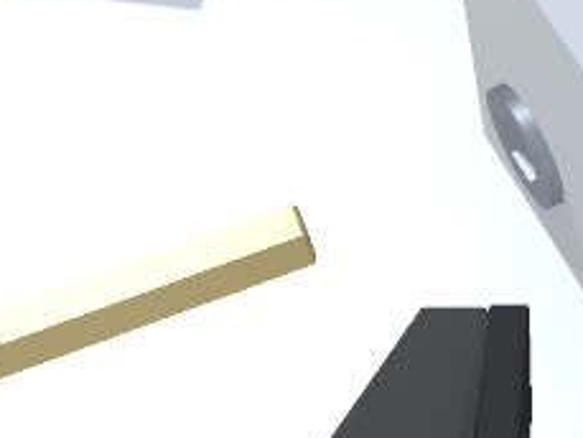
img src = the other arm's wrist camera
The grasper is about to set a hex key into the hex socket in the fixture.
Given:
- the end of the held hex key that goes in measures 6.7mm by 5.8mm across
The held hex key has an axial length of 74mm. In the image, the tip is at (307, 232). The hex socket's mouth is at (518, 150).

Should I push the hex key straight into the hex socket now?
No. Swing the hex key's rear end 6.8° toward the bottom of the picture and 4.3° nearer to the camera, pivoting on its tip. Move the hex key 2.0 mm toward the bottom of the picture and 3.6 mm further from the camera. Then guide it straight in.
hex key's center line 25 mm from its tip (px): (38, 329)
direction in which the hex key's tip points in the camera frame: [0.93, -0.35, 0.13]

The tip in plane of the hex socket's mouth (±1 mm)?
no
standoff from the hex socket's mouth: 21.6 mm
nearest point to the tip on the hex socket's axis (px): (316, 252)
